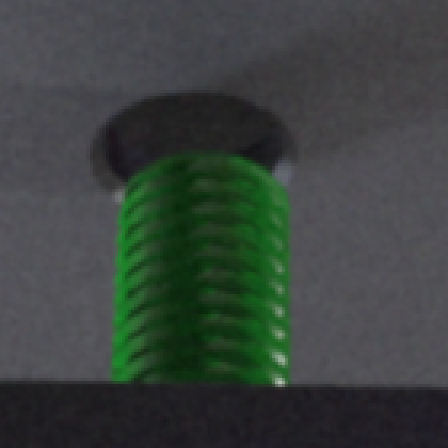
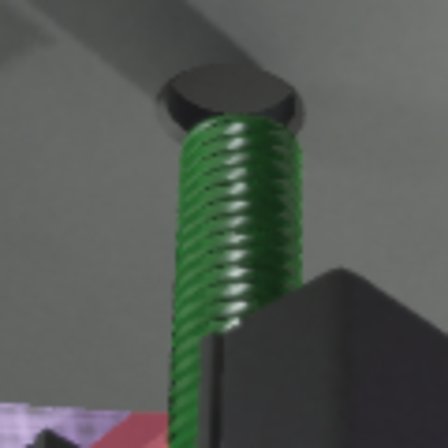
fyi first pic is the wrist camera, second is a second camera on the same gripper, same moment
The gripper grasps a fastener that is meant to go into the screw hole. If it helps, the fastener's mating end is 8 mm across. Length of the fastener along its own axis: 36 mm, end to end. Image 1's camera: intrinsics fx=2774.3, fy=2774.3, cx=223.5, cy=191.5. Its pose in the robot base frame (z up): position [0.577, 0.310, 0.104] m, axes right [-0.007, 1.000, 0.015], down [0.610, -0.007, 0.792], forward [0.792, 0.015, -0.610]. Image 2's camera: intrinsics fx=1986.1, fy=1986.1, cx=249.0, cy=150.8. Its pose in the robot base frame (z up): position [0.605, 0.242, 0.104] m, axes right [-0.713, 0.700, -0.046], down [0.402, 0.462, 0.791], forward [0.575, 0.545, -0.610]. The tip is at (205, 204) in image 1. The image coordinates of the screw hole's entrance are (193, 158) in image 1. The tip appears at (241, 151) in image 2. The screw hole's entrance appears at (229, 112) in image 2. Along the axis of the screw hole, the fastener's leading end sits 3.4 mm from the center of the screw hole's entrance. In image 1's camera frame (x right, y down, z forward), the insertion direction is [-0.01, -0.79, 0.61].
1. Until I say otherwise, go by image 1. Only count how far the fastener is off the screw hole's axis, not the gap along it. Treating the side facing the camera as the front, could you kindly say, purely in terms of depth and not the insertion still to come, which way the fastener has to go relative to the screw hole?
Toward the back
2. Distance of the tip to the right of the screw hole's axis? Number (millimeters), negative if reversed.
0.5
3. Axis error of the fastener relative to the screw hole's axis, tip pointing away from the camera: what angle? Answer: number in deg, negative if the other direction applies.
4
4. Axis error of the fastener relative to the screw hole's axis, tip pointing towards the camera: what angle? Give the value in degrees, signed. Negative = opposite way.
-4
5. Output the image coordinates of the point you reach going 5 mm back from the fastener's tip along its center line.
(202, 288)
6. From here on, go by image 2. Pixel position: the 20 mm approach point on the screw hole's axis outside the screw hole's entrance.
(211, 376)
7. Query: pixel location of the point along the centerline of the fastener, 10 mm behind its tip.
(238, 274)
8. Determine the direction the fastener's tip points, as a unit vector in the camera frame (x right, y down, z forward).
[0.01, -0.74, 0.67]
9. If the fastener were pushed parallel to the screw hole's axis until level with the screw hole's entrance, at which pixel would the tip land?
(244, 110)
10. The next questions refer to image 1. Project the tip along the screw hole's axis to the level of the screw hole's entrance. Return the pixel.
(204, 147)
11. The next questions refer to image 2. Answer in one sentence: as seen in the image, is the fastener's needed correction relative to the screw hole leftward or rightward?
Its needed correction is leftward.
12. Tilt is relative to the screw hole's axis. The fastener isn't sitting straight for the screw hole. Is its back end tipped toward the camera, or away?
Toward
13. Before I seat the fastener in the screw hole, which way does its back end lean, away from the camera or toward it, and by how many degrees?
Toward the camera, by 4 degrees.
